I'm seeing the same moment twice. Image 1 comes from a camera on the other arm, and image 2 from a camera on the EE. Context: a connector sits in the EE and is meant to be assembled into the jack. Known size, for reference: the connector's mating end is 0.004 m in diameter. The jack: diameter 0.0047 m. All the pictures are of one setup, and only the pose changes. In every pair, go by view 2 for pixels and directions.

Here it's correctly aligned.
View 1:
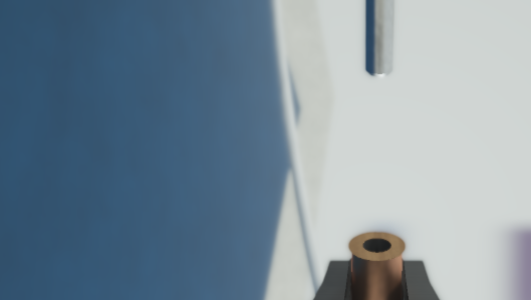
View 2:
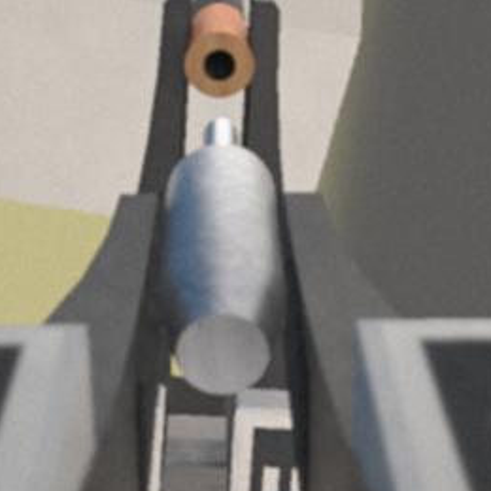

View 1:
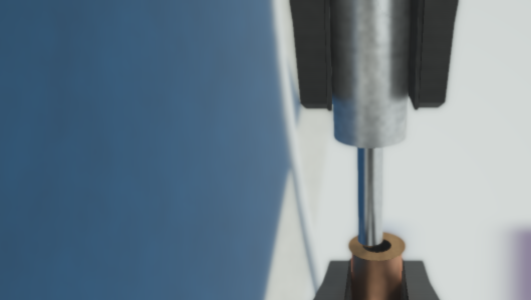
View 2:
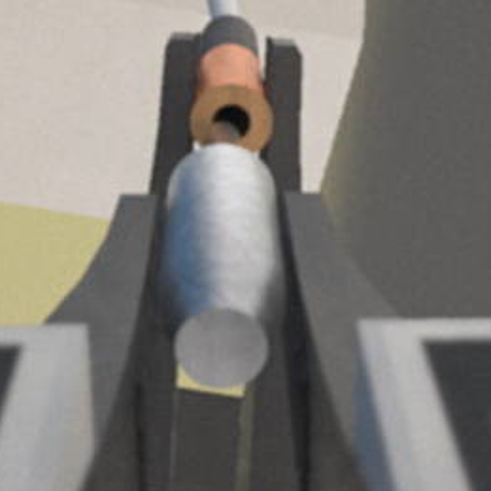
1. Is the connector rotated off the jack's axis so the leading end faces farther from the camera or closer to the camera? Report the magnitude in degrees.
farther, 1°

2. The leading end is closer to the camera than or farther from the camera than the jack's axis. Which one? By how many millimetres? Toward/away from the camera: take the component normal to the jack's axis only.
farther, 1.3 mm
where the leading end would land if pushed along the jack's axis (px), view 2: x=221, y=133
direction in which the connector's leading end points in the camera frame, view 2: [-0.02, -0.33, 0.94]

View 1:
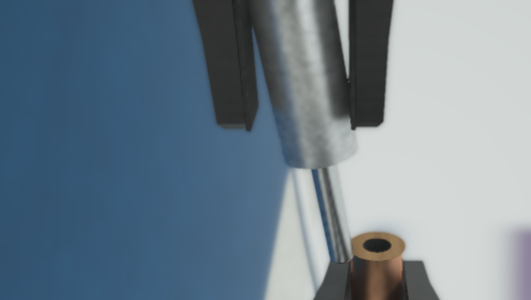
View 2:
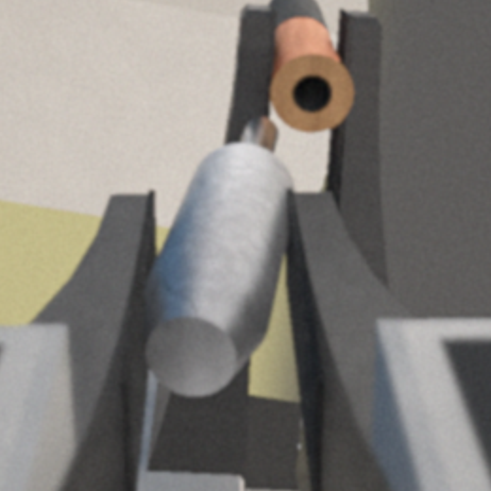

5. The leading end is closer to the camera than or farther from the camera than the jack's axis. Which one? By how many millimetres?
farther, 3.3 mm
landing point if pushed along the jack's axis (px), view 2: x=262, y=130
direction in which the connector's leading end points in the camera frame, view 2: [0.12, -0.36, 0.92]

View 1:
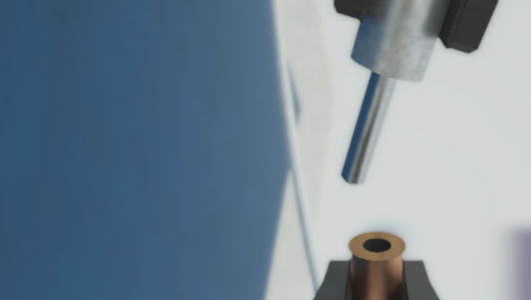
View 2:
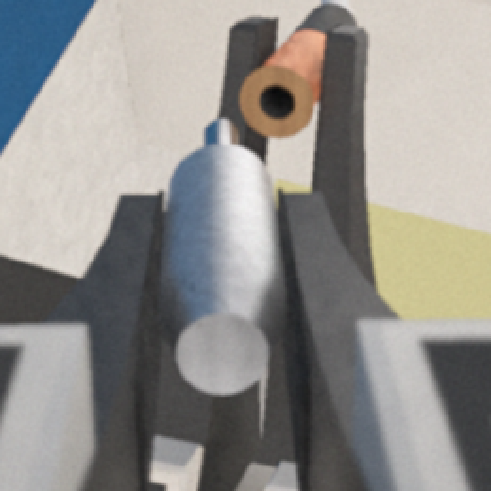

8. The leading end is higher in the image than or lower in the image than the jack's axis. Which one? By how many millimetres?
lower, 0.4 mm
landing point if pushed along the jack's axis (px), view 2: x=246, y=102
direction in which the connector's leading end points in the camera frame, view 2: [-0.02, -0.35, 0.94]

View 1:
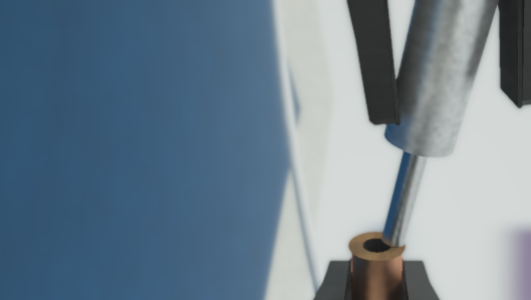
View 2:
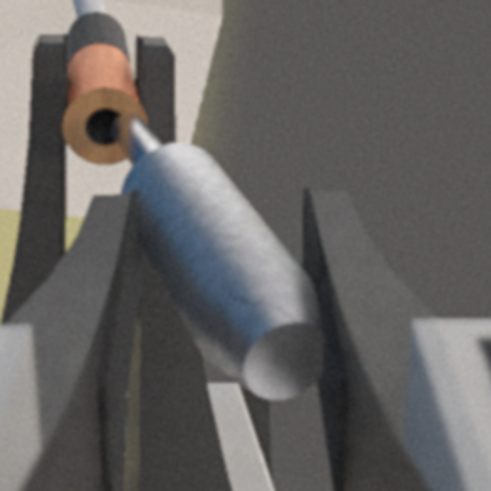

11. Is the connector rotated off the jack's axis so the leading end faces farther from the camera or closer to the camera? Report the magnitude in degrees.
closer, 3°

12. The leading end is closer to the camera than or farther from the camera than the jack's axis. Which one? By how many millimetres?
farther, 0.3 mm
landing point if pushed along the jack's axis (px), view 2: x=127, y=126
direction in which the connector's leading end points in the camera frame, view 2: [-0.34, -0.38, 0.86]

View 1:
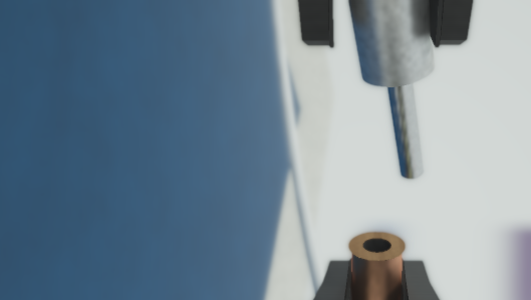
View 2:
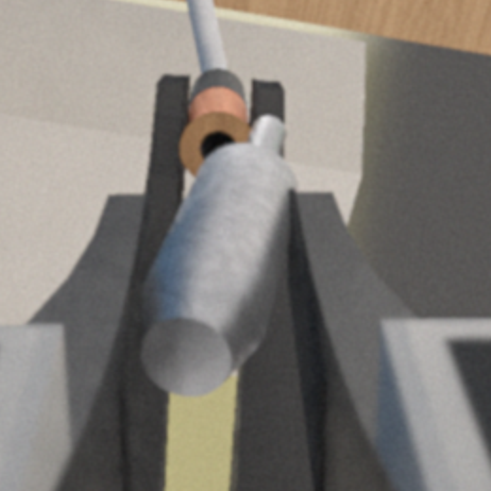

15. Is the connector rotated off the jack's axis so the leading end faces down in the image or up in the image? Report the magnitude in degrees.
up, 8°

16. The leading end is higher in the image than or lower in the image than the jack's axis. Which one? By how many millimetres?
higher, 4.6 mm
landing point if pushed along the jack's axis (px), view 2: x=266, y=112
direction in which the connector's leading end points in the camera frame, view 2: [0.15, -0.36, 0.92]
